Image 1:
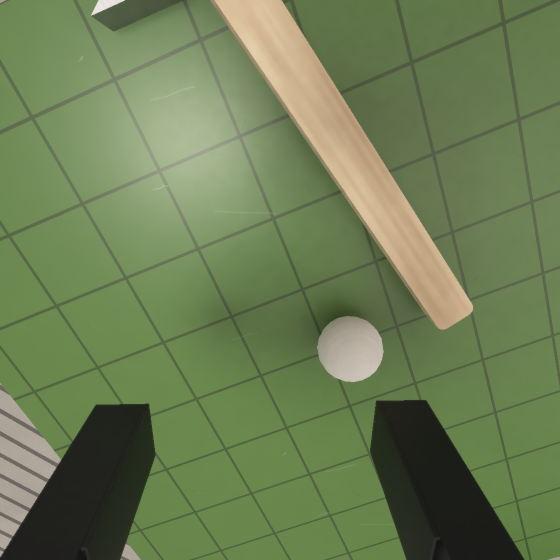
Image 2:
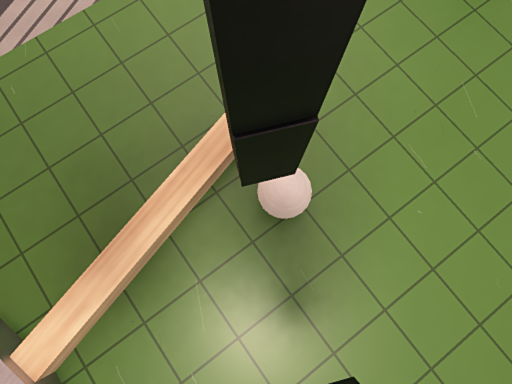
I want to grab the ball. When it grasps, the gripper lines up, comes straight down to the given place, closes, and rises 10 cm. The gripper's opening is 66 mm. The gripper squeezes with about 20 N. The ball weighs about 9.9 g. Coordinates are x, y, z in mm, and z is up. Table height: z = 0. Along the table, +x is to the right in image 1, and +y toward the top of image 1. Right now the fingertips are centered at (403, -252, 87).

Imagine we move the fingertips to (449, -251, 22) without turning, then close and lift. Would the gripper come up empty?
Yes.

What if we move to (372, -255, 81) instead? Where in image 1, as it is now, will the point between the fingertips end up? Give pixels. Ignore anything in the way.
(163, 424)

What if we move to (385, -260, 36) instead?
(221, 361)

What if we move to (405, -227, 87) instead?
(268, 356)

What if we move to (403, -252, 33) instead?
(263, 339)

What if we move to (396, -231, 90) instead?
(234, 373)

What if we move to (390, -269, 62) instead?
(229, 418)

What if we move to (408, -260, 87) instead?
(277, 449)

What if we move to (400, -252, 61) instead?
(255, 377)
